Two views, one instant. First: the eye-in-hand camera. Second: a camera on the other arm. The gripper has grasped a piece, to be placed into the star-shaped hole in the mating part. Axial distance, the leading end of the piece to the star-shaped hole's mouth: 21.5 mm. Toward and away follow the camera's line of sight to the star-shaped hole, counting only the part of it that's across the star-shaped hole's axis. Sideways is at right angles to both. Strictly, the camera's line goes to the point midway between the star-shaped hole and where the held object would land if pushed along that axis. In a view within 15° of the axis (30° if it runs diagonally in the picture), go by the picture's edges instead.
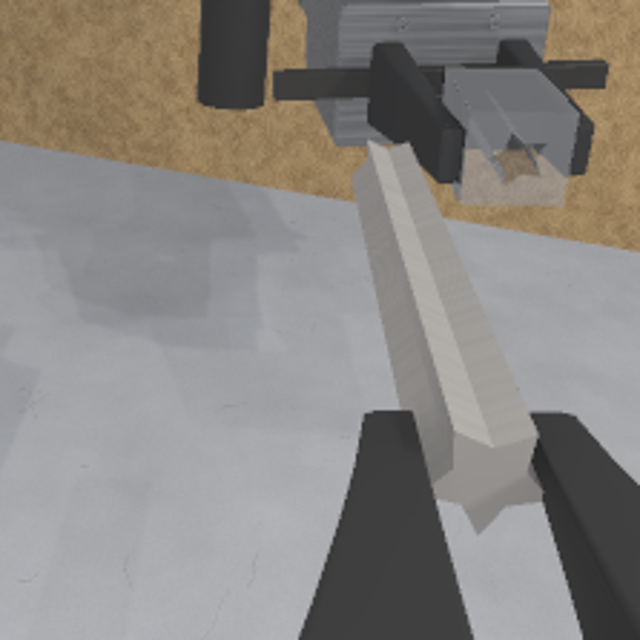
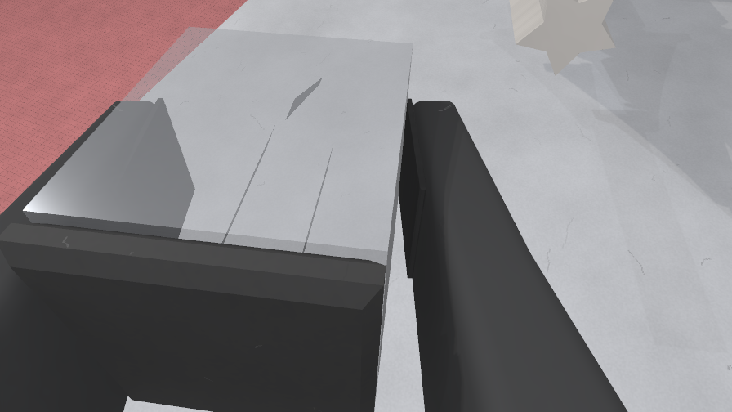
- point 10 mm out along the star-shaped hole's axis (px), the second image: (320, 91)
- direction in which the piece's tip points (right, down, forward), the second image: [-0.13, 0.77, -0.63]

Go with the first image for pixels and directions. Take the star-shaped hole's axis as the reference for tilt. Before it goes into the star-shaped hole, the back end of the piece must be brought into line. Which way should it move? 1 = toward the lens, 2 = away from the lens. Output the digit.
2

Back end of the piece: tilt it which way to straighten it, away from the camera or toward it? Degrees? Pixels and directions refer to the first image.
Away from the camera, 4.4°
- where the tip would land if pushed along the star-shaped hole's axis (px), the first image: (375, 130)
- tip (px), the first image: (385, 167)

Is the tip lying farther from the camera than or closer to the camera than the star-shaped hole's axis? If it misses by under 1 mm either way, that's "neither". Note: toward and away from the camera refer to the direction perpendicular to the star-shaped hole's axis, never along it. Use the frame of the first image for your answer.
closer

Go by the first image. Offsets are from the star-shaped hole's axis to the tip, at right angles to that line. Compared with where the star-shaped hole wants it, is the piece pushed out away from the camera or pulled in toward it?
Pulled in
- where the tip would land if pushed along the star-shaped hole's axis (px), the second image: (599, 103)
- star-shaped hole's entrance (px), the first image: (518, 159)
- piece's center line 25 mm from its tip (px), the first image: (400, 212)
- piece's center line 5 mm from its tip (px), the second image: (565, 16)
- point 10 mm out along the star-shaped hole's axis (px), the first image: (528, 177)

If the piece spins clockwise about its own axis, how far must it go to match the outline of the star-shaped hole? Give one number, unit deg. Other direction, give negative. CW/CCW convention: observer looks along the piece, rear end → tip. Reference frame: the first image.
15.3

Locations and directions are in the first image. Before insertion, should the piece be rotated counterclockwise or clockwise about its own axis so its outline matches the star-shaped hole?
clockwise
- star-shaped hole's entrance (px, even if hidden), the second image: (307, 126)
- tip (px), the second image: (569, 31)
